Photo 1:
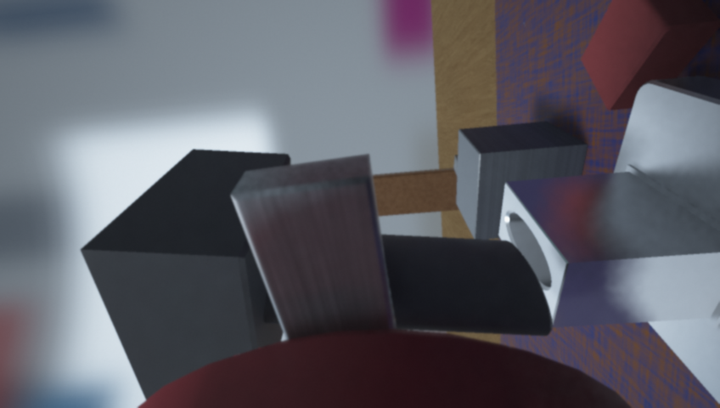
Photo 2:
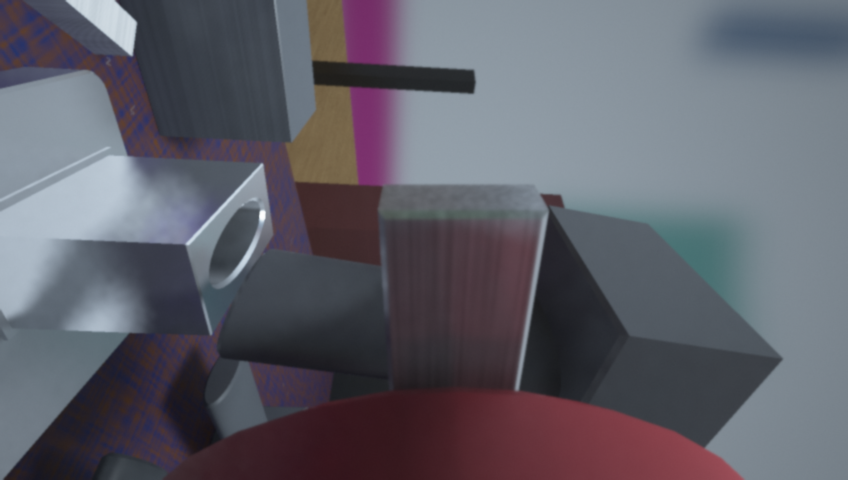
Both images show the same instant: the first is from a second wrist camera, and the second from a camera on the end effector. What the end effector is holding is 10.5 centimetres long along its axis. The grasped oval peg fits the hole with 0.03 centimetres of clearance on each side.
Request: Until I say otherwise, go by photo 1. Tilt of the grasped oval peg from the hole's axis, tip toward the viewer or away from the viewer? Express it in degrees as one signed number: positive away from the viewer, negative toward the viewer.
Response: 5.1
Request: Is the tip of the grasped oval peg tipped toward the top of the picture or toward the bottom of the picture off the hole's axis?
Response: Down
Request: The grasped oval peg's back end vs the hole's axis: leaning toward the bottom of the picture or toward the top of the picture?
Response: Up
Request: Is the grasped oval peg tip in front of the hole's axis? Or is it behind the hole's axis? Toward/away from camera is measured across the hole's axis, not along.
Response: In front
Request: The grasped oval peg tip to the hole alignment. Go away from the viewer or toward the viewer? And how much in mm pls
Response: 18 mm away
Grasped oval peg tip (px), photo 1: (525, 282)
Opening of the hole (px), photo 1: (525, 246)
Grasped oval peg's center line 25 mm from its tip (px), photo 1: (441, 278)
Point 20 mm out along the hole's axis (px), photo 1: (467, 250)
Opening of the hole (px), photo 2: (241, 238)
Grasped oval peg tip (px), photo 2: (246, 295)
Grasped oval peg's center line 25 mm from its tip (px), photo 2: (351, 311)
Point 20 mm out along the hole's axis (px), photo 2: (314, 241)
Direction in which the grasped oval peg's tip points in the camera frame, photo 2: [-0.98, -0.16, -0.11]
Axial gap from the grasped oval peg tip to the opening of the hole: 8 mm
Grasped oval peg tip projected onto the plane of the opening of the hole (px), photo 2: (210, 294)
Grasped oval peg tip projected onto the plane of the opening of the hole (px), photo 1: (554, 280)
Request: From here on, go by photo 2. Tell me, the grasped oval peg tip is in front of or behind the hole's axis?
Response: In front
